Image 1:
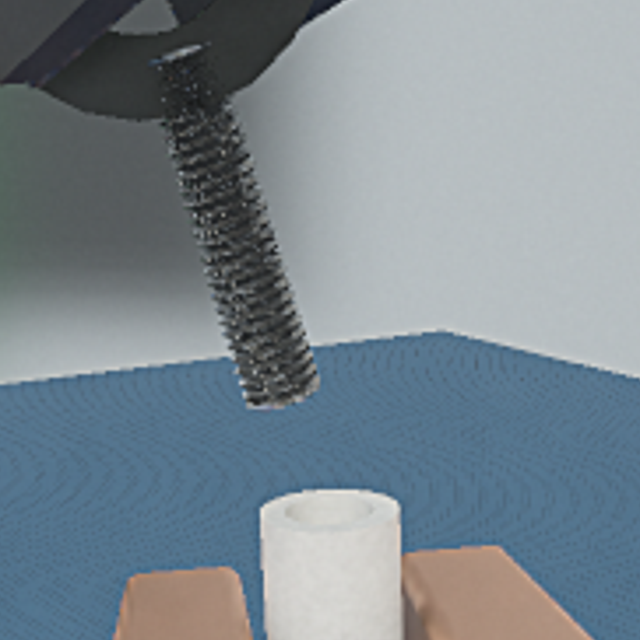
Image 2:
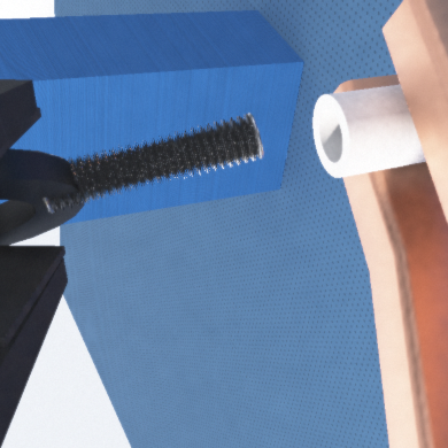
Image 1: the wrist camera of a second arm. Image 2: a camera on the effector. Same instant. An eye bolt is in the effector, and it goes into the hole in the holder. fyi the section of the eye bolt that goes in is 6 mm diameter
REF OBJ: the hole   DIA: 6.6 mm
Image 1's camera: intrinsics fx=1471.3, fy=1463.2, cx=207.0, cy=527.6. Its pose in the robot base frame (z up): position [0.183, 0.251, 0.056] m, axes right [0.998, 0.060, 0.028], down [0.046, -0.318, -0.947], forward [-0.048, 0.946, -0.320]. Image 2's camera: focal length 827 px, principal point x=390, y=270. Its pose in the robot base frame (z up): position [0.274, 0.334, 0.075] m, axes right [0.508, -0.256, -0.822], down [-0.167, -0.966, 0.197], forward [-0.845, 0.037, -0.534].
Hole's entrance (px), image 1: x=329, y=510
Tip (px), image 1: x=284, y=396
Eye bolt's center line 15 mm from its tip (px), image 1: x=223, y=200
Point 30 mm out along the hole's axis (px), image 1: x=312, y=90
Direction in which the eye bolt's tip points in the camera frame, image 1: [0.30, 0.90, 0.33]
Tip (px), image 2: x=257, y=135
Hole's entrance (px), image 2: x=330, y=136
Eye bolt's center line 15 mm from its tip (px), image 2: x=134, y=166
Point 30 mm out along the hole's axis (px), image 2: x=81, y=176
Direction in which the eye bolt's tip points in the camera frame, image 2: [0.93, -0.28, 0.23]
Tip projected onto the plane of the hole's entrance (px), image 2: x=317, y=126
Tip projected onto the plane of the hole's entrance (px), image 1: x=289, y=502
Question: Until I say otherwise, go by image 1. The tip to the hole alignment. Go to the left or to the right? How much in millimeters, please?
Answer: 2.9 mm right
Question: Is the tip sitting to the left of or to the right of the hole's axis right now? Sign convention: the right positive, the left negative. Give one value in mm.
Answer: -2.9
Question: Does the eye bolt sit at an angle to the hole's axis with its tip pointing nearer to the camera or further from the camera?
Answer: Further
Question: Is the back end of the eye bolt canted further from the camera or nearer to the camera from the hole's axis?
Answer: Nearer
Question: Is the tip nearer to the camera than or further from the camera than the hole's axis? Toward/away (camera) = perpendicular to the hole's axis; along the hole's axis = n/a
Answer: Further
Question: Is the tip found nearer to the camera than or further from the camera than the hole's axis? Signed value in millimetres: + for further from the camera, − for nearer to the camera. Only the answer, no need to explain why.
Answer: 2.3
